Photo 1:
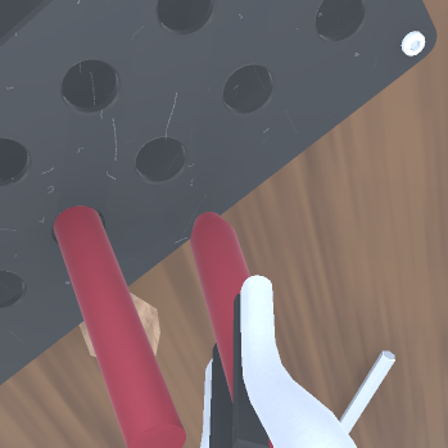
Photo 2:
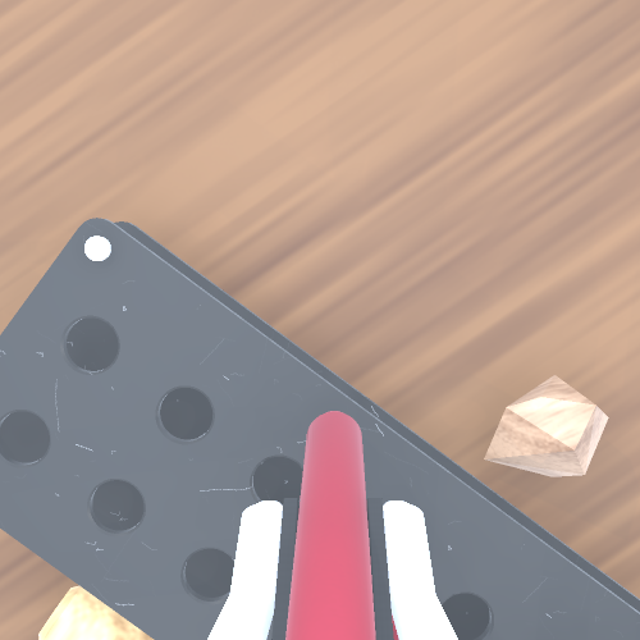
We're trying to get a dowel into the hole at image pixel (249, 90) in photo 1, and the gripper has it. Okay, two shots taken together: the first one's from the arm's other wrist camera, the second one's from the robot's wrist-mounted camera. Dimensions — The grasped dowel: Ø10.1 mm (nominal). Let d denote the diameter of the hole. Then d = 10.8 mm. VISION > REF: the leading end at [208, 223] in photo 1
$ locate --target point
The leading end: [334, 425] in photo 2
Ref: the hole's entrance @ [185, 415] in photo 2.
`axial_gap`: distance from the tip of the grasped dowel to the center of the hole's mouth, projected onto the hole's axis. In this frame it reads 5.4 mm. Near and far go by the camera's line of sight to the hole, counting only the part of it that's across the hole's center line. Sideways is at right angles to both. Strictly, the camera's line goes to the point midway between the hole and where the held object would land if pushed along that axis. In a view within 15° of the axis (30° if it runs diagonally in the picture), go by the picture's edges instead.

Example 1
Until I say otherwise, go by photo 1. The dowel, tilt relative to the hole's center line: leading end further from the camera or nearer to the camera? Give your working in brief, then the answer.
If it were straight, the dowel would be seen about 42° from end-on
It's seen about 36° from end-on
Its tail end leans 42 - 36 = 6° nearer to the camera, so its leading end points further from the camera
=> Further
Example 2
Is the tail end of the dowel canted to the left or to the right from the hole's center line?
Left
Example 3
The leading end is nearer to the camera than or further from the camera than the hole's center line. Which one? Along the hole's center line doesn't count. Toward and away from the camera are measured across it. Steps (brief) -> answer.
Photo 1: leading end at [208, 223], hole at [249, 90]
Photo 2: leading end at [334, 425], hole at [185, 415]
Let g be the gap along the axis, d the offset away from photo 1's camera, and s the offset to the right in photo 1
s ≈ -21.7 mm
In photo 1 it looks 17.2 mm out along the axis: 0.59 g + 0.8 d + 0.08 s = 17.2
In photo 2 it looks -16.9 mm out along the axis: 0.26 g - 0.97 d - 0.03 s = -16.9
Solving: g = 5.5 mm, d = 19.6 mm
=> Further
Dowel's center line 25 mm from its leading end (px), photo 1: [230, 295]
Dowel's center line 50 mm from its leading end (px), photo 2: [332, 564]
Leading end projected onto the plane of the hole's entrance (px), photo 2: [334, 420]
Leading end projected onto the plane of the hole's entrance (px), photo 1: [200, 209]
